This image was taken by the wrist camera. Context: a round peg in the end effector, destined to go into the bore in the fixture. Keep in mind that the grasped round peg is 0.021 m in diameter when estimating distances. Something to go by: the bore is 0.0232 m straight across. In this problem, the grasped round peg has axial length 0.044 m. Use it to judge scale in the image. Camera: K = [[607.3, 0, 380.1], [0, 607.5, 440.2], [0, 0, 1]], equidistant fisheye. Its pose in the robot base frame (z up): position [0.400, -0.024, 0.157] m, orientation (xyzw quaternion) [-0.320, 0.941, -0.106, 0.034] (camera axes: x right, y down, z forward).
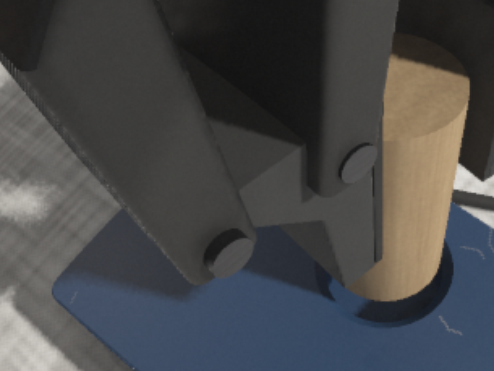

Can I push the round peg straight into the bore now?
Yes. It's lined up and straight, so guide it straight in.
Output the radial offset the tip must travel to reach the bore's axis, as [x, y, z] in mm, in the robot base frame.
[0.1, 0.0, 0.0]
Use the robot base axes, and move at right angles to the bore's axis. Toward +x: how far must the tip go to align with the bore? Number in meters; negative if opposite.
0.000
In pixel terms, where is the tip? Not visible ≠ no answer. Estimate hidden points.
(384, 251)
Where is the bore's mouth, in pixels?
(384, 264)
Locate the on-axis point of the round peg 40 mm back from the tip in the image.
(386, 101)
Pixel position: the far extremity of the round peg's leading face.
(385, 206)
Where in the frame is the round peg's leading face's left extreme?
(328, 250)
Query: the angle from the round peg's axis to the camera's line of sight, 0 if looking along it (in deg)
30.7°
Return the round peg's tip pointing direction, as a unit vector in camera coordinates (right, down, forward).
[0.00, 0.22, 0.97]
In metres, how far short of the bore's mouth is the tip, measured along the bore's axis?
0.005 m
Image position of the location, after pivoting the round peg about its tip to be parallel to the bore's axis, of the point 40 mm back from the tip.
(387, 101)
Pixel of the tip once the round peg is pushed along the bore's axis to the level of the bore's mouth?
(384, 265)
